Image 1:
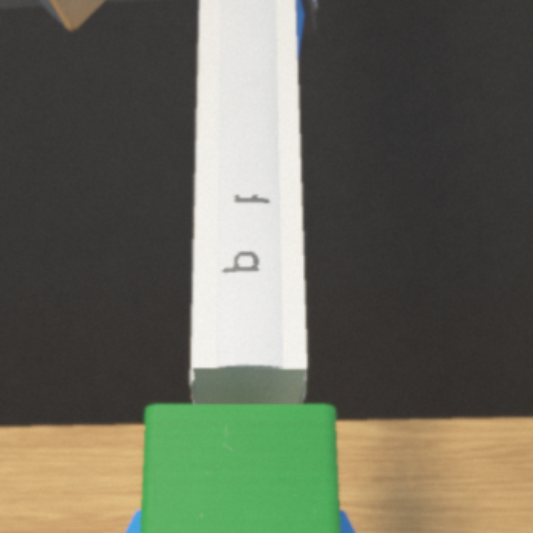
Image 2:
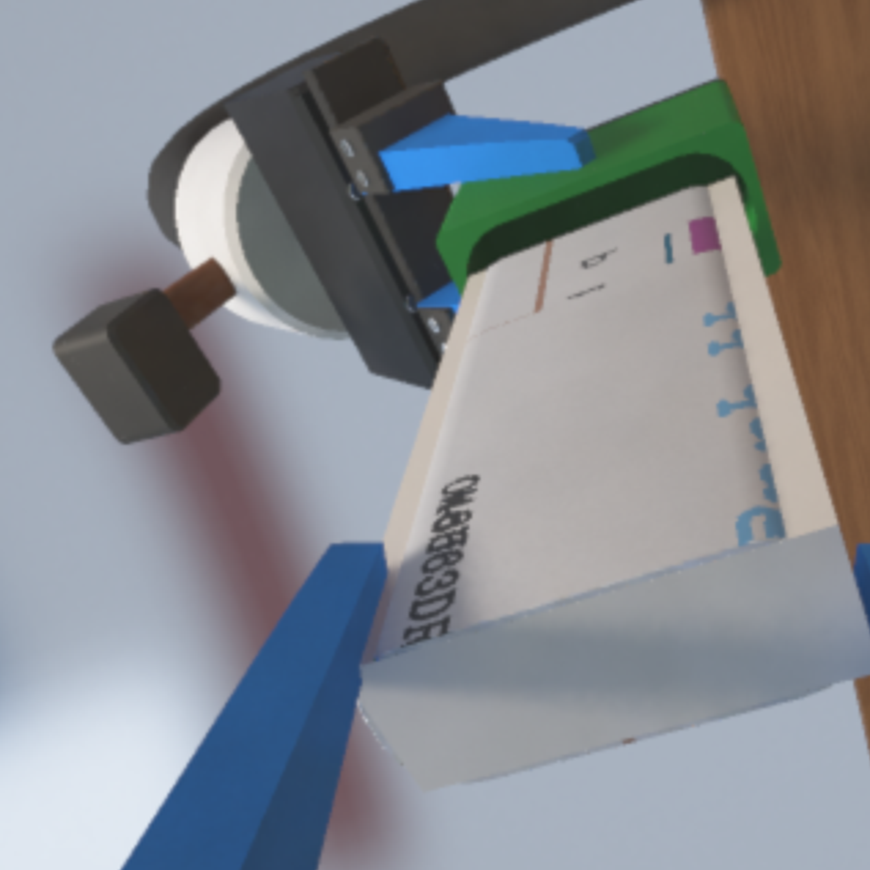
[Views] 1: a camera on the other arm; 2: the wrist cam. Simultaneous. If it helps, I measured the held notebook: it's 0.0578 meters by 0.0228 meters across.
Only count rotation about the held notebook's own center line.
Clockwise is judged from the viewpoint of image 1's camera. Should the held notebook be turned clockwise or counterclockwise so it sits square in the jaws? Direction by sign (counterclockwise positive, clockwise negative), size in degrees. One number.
21
